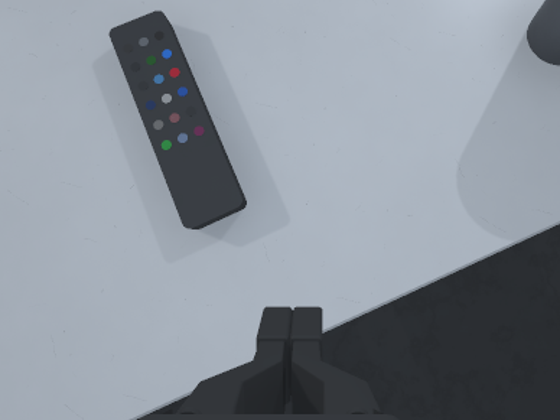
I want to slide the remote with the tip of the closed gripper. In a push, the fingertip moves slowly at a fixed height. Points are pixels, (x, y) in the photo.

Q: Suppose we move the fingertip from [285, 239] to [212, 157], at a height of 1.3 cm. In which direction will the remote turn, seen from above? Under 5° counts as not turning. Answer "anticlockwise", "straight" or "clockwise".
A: clockwise
